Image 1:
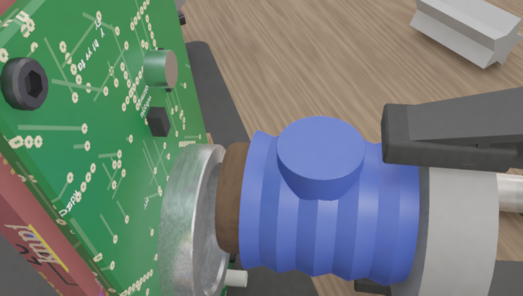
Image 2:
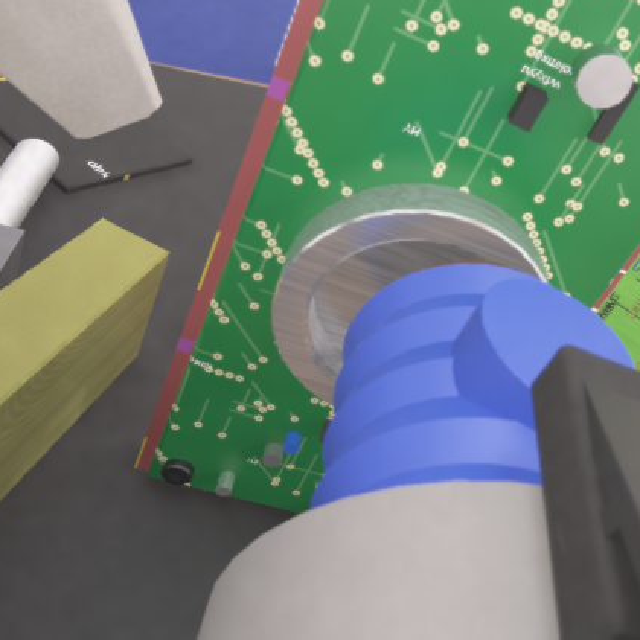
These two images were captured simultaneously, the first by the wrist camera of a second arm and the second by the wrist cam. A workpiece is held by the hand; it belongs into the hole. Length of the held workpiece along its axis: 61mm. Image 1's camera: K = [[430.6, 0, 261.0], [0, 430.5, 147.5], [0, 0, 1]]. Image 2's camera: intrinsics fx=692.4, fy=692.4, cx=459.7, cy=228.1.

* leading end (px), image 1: (228, 196)
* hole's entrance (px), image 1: (216, 227)
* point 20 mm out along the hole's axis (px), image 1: (288, 232)
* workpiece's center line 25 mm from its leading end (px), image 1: (318, 204)
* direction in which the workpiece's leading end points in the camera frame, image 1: [-0.99, -0.08, 0.15]
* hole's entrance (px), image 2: (414, 330)
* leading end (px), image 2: (468, 333)
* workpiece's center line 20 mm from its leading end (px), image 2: (469, 433)
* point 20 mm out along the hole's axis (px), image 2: (411, 426)
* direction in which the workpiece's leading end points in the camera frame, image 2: [0.00, -0.55, 0.84]
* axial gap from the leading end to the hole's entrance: 2.7 mm
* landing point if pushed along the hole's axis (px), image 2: (467, 322)
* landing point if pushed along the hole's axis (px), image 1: (219, 195)

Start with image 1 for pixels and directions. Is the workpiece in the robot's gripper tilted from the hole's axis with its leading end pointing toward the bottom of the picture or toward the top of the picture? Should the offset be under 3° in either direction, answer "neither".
neither

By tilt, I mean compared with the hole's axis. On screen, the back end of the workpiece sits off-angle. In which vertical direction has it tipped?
Down

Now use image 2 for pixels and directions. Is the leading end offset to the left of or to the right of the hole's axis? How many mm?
right, 8.7 mm

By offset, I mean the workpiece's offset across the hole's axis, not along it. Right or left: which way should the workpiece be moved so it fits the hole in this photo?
left

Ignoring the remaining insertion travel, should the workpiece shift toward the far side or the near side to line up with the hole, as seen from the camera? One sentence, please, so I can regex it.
It should shift toward the far side.
